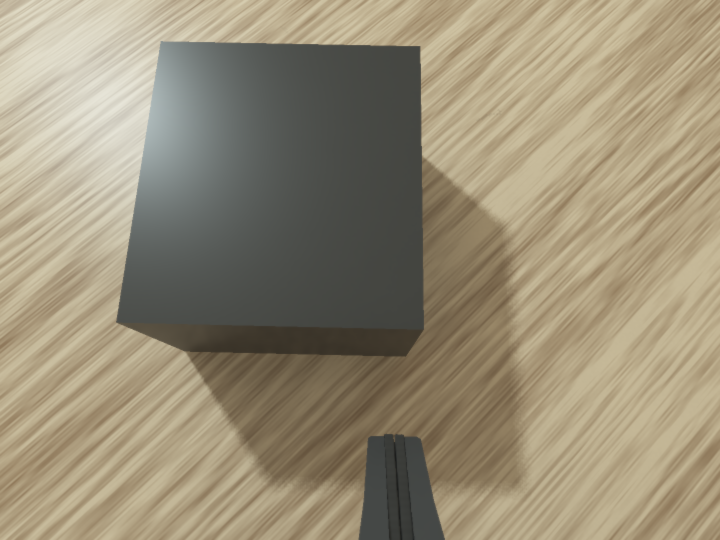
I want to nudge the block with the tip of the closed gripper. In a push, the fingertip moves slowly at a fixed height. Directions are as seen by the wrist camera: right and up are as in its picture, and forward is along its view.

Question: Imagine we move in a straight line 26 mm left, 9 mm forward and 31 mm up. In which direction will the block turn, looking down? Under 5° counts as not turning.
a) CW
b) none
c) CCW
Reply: a

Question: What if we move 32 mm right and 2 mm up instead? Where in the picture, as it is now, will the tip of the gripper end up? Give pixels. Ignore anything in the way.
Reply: [567, 439]

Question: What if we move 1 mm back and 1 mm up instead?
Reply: [393, 448]

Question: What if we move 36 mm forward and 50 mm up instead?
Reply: [383, 201]
